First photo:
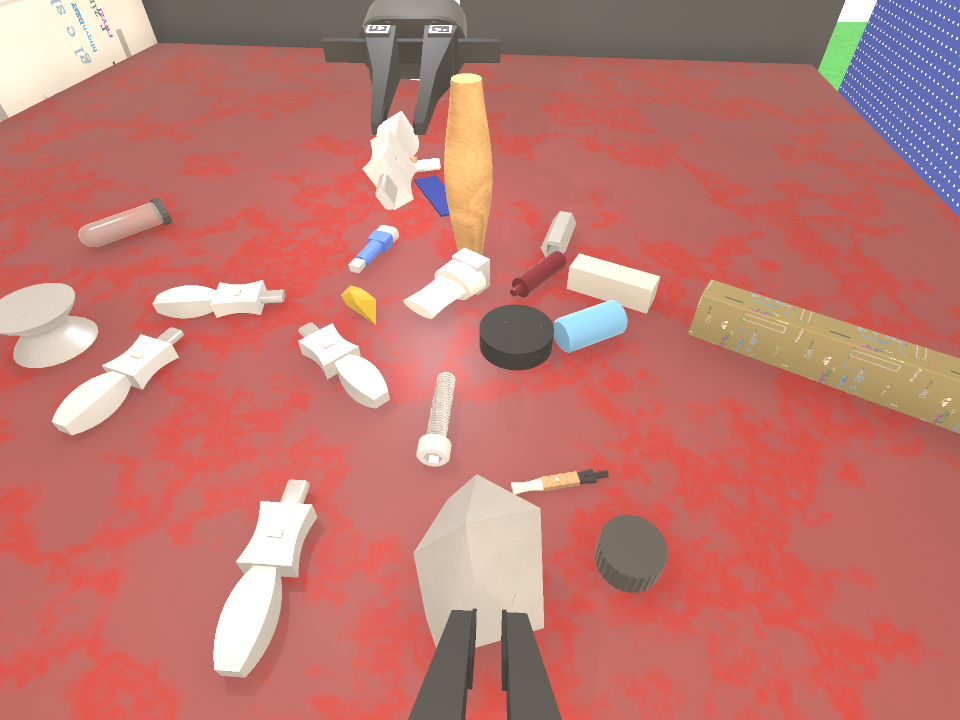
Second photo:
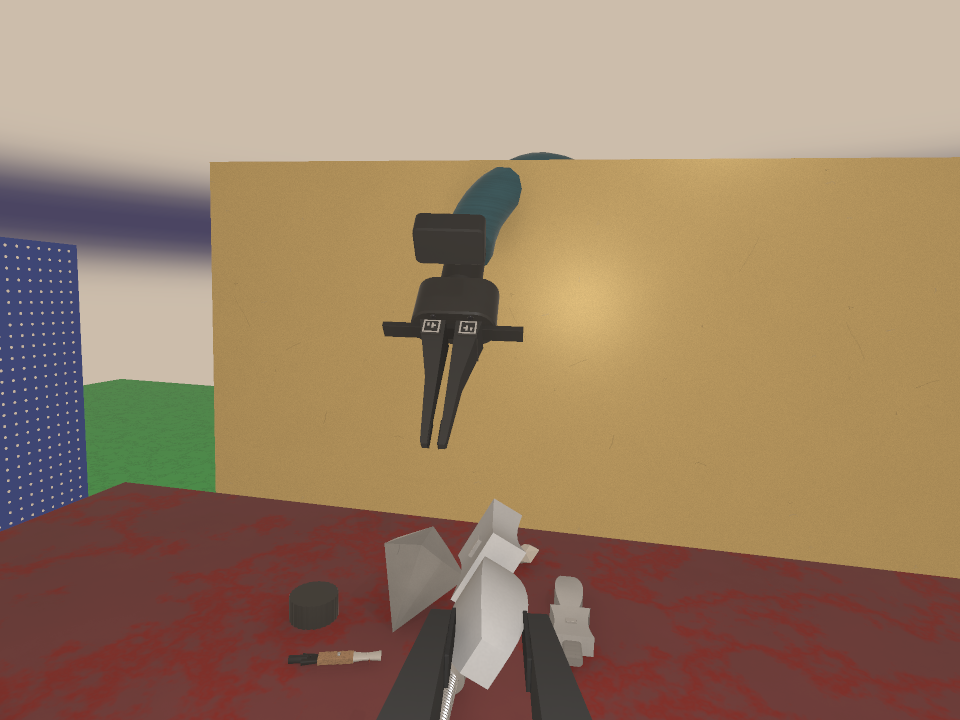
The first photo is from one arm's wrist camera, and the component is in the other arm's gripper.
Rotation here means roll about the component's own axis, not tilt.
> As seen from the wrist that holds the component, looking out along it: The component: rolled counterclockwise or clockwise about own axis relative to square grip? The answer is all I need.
clockwise

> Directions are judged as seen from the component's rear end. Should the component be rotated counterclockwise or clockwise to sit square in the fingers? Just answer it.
counterclockwise

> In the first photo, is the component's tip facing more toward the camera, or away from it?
toward

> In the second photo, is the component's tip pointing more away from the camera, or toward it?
away

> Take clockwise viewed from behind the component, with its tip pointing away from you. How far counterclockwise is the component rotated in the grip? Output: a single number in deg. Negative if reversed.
-30
